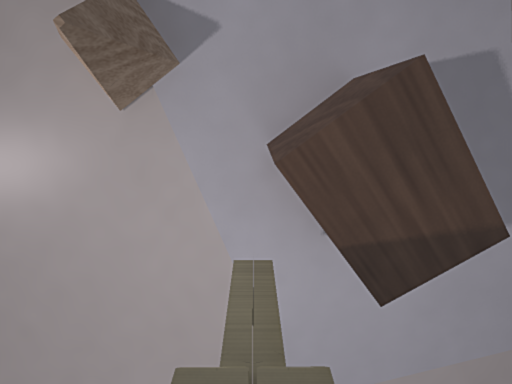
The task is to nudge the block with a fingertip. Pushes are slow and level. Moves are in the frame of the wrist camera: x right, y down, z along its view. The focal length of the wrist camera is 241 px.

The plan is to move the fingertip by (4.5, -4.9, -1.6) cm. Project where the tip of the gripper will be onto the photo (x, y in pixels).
(349, 182)

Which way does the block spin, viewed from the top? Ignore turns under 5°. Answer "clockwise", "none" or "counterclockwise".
clockwise
